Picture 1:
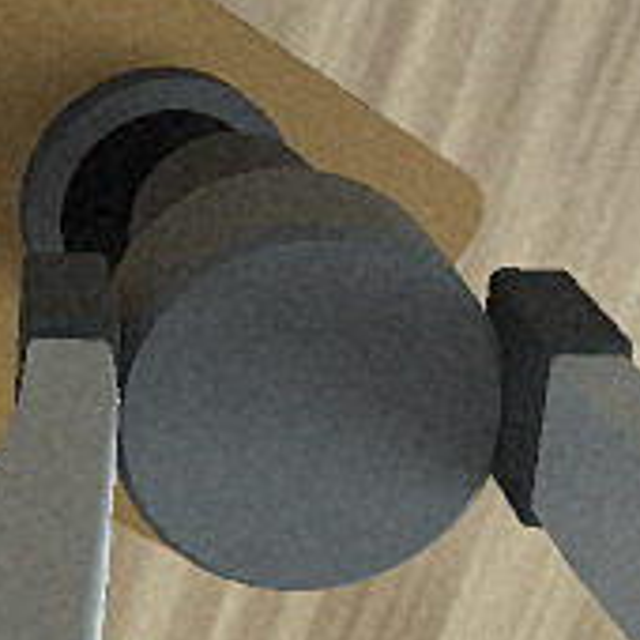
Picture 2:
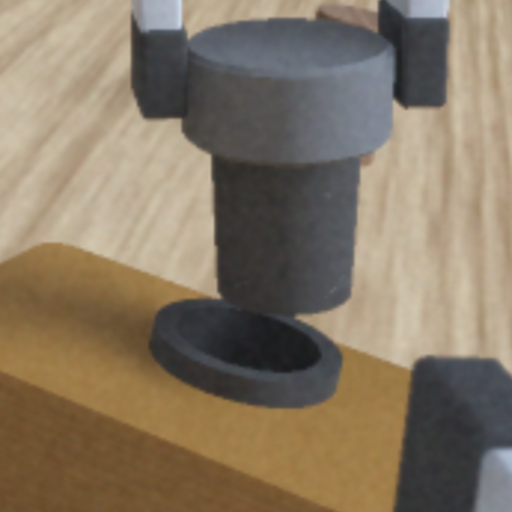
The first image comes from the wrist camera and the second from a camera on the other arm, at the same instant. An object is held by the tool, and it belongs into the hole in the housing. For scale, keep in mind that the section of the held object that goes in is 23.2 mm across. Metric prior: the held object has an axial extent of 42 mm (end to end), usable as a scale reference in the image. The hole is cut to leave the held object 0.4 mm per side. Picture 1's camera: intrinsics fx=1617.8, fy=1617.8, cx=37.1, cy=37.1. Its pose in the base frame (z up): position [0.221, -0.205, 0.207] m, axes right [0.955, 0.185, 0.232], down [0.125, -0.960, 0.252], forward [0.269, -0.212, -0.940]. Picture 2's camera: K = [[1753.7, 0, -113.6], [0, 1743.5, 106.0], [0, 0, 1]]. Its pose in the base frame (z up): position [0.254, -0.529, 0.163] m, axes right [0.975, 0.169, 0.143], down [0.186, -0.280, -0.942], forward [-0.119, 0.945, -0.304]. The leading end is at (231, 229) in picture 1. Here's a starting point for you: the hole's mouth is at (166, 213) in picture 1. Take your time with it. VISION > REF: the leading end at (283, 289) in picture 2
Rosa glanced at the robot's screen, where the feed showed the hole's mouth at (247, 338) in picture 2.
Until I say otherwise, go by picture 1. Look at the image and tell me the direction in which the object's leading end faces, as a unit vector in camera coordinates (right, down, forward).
[-0.04, -0.24, 0.97]

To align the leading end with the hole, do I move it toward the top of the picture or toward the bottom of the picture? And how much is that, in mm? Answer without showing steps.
down, 1.1 mm

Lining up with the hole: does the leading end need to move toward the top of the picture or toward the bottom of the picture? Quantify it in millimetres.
down, 1.1 mm

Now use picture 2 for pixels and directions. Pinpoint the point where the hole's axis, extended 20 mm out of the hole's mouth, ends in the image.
(273, 226)

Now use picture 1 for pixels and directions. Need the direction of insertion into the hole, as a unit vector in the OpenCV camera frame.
[-0.23, -0.25, 0.94]

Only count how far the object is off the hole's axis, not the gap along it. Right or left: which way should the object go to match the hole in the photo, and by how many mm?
Left, 4.3 mm

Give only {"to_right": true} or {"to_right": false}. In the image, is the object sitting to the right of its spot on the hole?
{"to_right": true}

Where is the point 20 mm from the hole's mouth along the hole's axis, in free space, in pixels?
(228, 285)

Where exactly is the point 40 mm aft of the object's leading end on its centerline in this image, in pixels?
(307, 407)

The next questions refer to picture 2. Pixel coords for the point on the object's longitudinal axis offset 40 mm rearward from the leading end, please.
(286, 54)

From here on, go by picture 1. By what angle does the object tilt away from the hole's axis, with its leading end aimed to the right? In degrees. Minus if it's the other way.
11

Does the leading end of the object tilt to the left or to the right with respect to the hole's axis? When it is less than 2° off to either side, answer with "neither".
right

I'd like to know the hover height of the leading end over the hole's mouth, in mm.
9.0 mm

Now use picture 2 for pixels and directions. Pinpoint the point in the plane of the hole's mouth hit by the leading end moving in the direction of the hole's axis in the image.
(272, 338)

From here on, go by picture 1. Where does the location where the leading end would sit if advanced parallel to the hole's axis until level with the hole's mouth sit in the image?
(203, 200)
